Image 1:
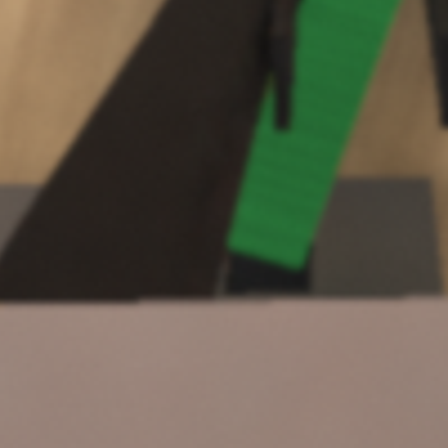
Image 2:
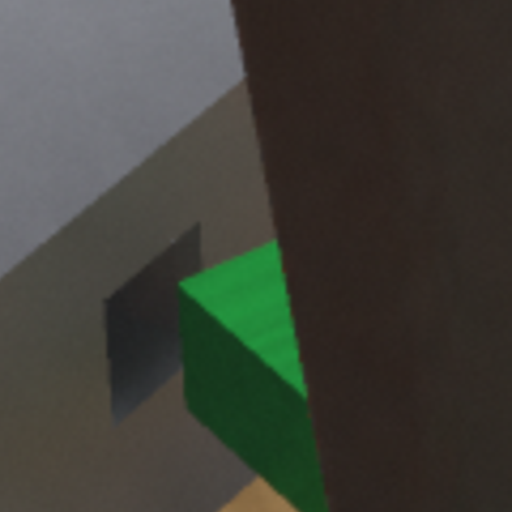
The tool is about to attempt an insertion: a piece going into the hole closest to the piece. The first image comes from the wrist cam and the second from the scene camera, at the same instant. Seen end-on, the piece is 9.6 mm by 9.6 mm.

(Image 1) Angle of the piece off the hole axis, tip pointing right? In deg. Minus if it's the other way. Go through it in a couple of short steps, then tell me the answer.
Tip at [259, 235]
20 mm back along its center line: [316, 78]
If it were straight, that would be at [253, 69]
The difference has a component of 62.7 px right
At about 9.27 px/mm, that's 62.7 / 9.27 = 6.8 mm
Its tail end leans asin(6.8 / 20) = 20° that way, so its tip points left
=> -20

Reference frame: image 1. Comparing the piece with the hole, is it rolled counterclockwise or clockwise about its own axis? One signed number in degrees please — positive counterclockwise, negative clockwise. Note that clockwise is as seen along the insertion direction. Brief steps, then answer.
Across its tip, its midline runs from [223, 224] to [294, 245]
Matched to the hole, that would run from [223, 224] to [294, 245]
So it's rolled about 0°
=> 0

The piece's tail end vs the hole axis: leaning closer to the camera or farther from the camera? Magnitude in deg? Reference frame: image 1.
Closer, 2 deg

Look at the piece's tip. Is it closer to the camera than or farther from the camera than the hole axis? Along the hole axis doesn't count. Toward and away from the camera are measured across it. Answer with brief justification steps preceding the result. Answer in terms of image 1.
Image 1: tip at [259, 235], hole at [268, 267]
Image 2: tip at [240, 312], hole at [156, 324]
Let g be the gap along the axis, d the offset away from image 1's camera, and s the offset to the right in image 1
s ≈ -1.0 mm
In image 1 it looks 3.4 mm out along the axis: 0.83 g + 0.56 d = 3.4
In image 2 it looks -2.7 mm across the axis (down is positive): 0.66 d + 0.75 s = -2.7
Solving: g = 6.1 mm, d = -3.0 mm
=> Closer

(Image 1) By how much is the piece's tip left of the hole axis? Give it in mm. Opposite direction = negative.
1.0

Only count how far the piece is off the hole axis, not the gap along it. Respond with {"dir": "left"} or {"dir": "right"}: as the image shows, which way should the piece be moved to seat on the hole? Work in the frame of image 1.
{"dir": "right"}
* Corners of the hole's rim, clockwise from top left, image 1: [229, 242], [312, 241], [311, 293], [222, 294]
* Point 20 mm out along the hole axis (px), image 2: [419, 437]
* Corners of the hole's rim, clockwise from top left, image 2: [103, 301], [199, 220], [206, 347], [113, 428]
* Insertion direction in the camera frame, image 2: [-0.83, -0.40, 0.39]
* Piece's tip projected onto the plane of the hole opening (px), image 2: [160, 279]
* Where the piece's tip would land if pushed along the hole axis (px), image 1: [260, 283]

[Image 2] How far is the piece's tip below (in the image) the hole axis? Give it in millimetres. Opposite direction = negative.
-2.7

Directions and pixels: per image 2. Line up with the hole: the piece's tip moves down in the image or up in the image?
Down
